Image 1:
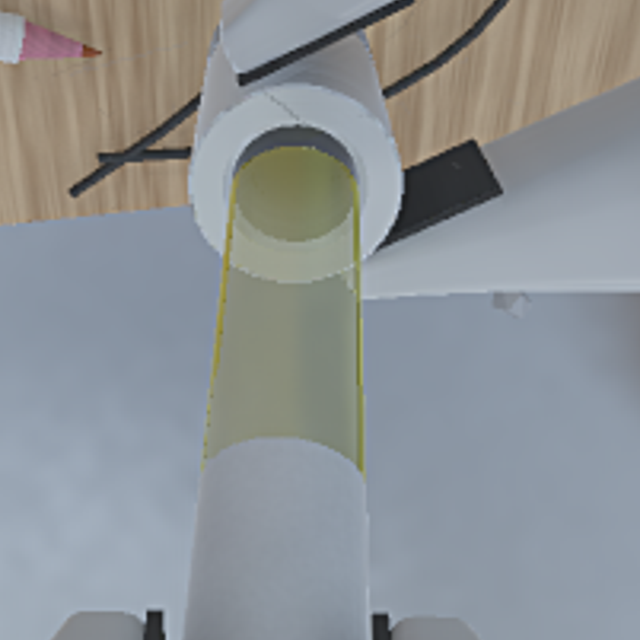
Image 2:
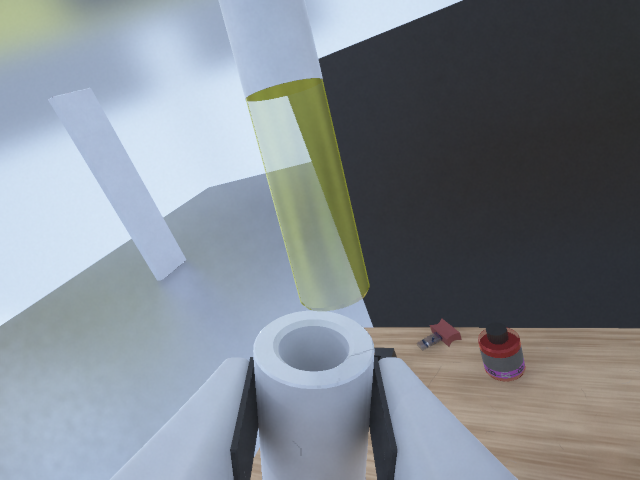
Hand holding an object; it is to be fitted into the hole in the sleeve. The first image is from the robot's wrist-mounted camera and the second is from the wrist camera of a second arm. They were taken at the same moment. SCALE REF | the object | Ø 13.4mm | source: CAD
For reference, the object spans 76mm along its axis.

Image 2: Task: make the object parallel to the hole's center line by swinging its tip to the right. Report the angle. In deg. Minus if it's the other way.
-14
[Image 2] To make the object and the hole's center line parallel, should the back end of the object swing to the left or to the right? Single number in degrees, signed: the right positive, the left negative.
14
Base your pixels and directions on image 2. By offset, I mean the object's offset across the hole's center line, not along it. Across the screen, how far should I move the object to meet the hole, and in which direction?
4.2 mm to the left
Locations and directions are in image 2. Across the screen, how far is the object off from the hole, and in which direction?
4.2 mm to the right
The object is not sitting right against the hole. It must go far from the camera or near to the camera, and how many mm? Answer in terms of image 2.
Far from the camera, by 1.6 mm.
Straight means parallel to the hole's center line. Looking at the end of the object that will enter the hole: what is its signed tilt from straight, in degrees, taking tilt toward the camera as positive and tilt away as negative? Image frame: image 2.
9°
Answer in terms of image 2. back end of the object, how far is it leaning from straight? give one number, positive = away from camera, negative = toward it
+9°
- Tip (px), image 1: [294, 192]
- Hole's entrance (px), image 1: [295, 187]
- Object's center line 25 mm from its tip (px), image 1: [287, 371]
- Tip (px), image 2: [335, 296]
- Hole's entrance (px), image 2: [313, 342]
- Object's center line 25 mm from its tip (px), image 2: [303, 166]
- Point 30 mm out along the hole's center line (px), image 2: [313, 202]
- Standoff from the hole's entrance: 11.9 mm
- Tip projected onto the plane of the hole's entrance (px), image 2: [334, 348]
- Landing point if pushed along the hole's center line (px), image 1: [292, 151]
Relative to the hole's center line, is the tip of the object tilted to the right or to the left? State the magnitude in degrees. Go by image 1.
3° right
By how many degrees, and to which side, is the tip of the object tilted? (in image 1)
3° to the right
